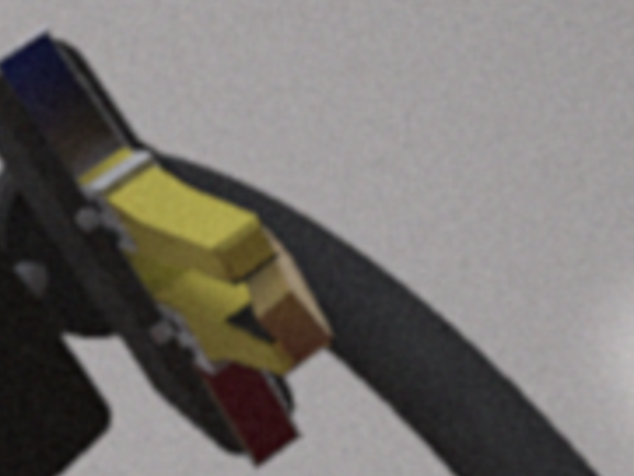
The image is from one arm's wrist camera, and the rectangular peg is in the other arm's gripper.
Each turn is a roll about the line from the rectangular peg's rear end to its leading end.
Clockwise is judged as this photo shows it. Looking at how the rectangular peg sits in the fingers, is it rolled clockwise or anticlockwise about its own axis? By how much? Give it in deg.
10.6° anticlockwise
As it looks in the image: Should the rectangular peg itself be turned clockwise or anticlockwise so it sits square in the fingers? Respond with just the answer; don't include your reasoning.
clockwise
